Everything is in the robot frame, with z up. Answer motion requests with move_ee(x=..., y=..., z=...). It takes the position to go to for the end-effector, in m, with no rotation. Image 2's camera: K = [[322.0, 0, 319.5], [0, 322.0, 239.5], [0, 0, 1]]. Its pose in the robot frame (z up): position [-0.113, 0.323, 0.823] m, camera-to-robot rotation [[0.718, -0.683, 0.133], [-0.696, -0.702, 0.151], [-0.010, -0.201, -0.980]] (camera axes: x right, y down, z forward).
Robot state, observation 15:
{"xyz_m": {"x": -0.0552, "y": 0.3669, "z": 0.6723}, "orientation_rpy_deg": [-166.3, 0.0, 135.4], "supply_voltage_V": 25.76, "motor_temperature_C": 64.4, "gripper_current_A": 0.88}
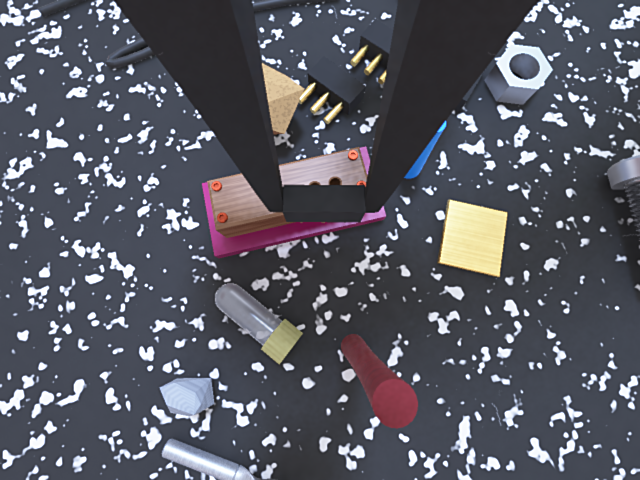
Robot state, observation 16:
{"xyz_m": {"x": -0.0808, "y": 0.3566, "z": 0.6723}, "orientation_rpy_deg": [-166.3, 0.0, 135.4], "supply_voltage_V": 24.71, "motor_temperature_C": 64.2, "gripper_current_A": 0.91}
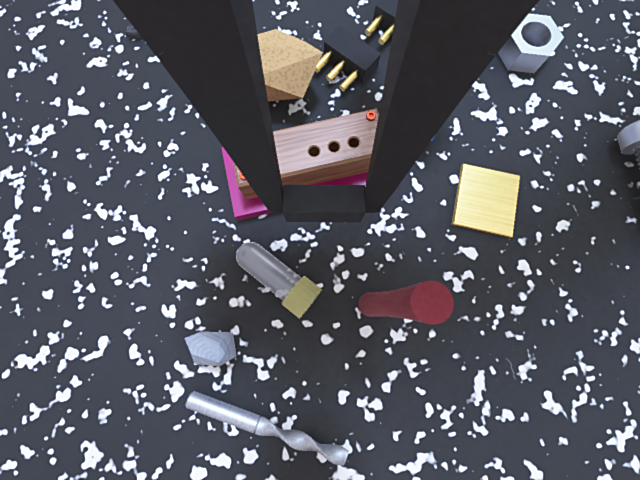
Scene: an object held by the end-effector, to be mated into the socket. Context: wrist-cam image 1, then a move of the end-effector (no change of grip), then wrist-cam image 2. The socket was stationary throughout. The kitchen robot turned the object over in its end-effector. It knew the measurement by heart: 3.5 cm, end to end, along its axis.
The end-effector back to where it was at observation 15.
move_ee(x=-0.0552, y=0.3669, z=0.6723)
